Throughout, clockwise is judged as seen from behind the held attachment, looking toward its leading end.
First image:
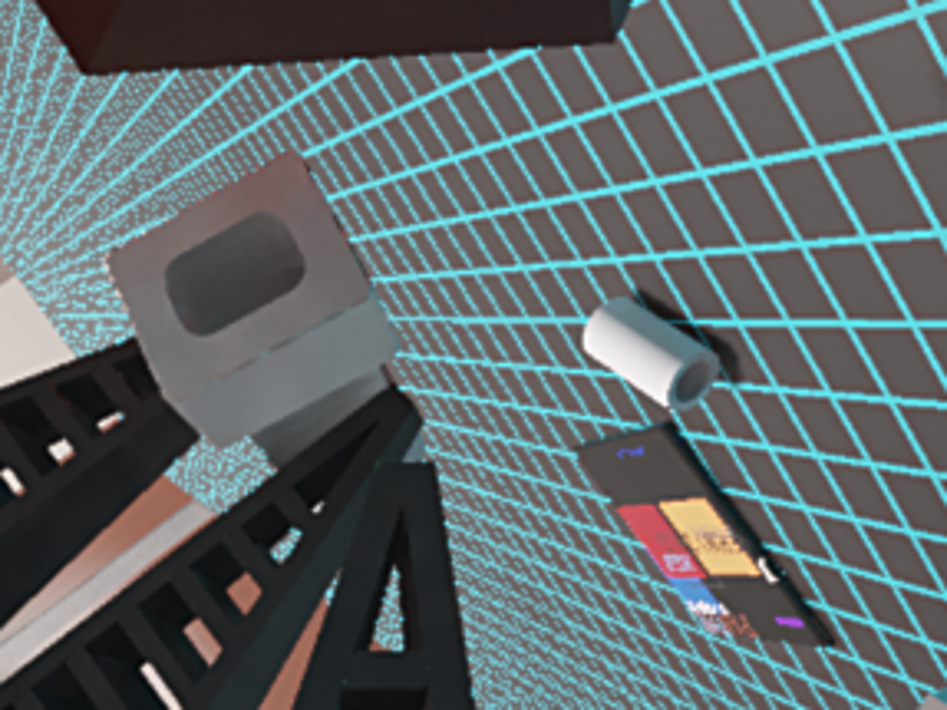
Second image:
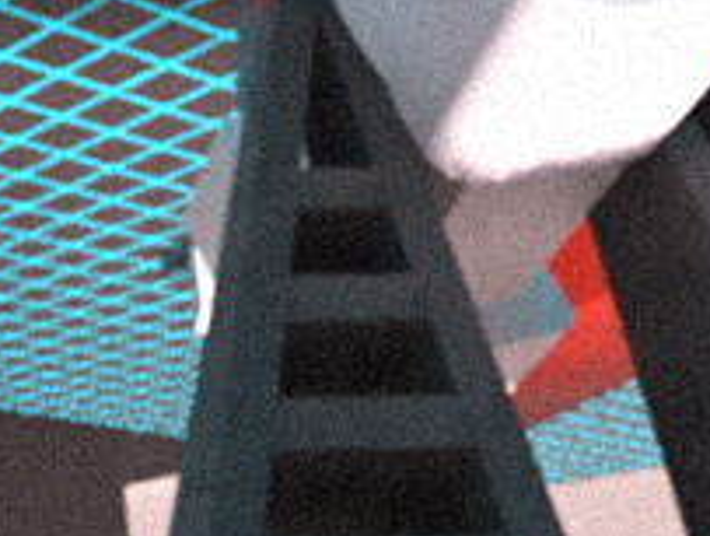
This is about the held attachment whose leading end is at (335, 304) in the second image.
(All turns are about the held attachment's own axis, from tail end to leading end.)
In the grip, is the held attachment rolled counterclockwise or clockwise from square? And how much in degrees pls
Counterclockwise, 13°

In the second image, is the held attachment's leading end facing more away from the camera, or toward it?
Away
